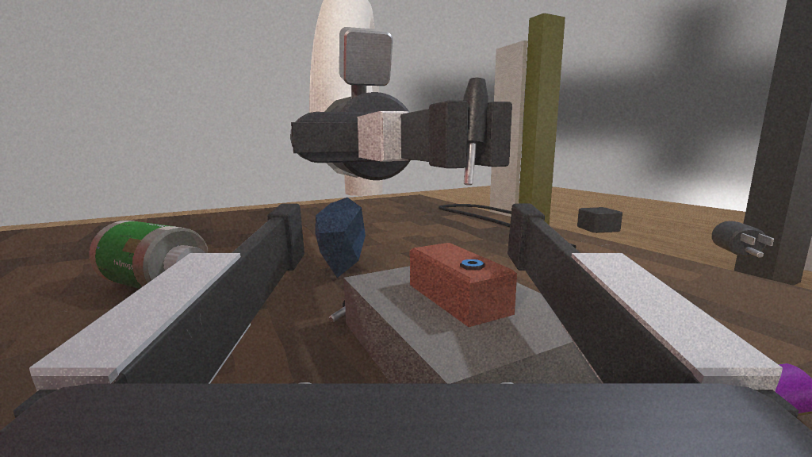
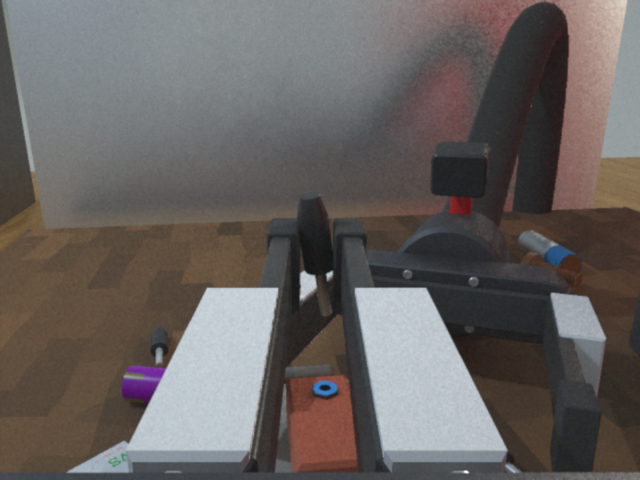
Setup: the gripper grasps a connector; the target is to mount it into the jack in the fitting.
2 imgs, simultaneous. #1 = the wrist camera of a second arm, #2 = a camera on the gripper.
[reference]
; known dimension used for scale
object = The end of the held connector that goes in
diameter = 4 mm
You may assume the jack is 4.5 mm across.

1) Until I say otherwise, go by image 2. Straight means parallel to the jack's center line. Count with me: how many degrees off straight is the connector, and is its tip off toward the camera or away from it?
6 degrees, away from the camera.
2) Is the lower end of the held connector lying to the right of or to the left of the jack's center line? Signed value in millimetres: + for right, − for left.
0.3
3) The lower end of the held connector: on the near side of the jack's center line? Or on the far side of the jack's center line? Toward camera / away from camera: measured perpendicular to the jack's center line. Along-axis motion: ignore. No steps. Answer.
near side
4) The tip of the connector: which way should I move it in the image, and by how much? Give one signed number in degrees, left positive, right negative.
7°
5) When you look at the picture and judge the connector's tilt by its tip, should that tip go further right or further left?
The tip should go further left.
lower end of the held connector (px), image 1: (467, 185)
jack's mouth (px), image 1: (472, 262)
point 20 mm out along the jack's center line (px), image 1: (473, 217)
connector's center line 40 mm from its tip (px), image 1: (476, 89)
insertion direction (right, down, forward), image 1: [0.01, 0.97, 0.23]
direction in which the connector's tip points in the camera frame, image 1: [-0.08, 0.99, 0.09]
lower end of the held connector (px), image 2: (326, 314)
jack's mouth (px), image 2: (325, 387)
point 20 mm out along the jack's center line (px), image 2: (325, 340)
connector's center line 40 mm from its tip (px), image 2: (310, 206)
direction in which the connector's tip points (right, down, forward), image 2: [0.13, 0.90, 0.42]
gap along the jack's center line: 33.2 mm
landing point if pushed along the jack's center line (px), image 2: (325, 396)
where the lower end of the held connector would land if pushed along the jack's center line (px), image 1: (466, 259)
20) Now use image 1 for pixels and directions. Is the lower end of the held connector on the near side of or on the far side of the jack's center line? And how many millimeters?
far side, 4.7 mm
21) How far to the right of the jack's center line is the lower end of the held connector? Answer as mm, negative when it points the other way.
-2.9
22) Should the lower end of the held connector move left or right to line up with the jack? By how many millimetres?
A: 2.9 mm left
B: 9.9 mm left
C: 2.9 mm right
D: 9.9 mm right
C
